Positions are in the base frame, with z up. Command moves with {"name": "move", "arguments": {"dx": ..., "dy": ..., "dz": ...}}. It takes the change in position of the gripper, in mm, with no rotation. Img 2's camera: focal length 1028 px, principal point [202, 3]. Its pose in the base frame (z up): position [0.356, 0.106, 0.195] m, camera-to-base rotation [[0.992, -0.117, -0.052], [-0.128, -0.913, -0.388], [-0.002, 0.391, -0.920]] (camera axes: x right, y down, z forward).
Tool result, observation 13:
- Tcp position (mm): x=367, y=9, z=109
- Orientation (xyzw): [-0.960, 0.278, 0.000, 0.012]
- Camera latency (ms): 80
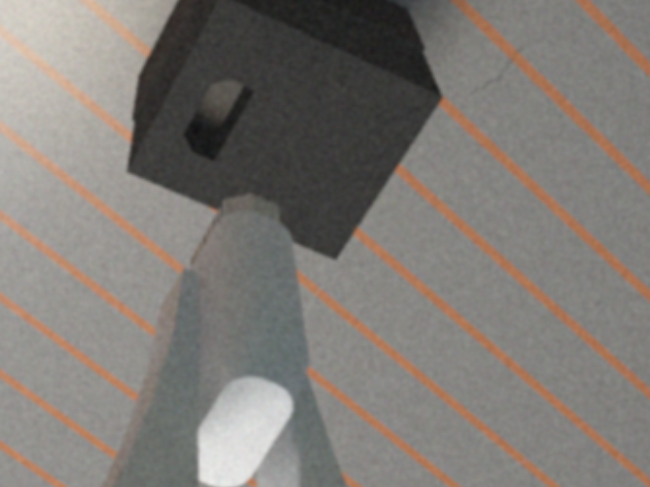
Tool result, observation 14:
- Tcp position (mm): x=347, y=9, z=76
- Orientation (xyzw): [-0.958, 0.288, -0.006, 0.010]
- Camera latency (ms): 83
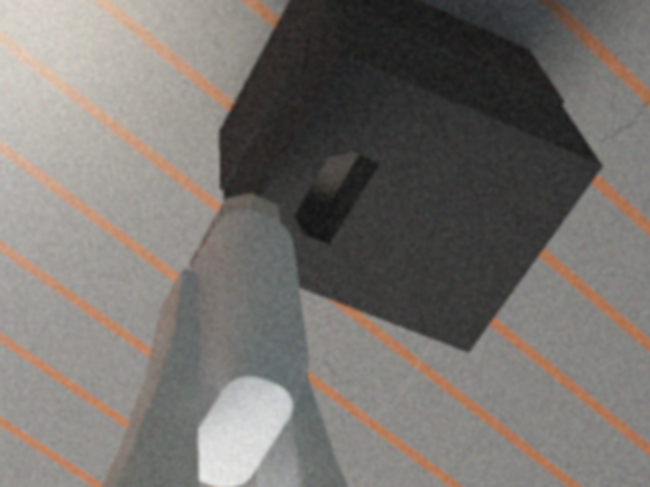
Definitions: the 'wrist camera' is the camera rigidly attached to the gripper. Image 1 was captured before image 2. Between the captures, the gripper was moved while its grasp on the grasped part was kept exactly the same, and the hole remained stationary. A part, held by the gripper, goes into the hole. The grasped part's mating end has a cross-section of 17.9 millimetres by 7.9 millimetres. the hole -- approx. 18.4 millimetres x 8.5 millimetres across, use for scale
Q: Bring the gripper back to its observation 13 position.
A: {"name": "move", "arguments": {"dx": 20, "dy": 0, "dz": 33}}
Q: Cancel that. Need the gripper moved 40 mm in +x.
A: {"name": "move", "arguments": {"dx": 40, "dy": 0, "dz": 0}}
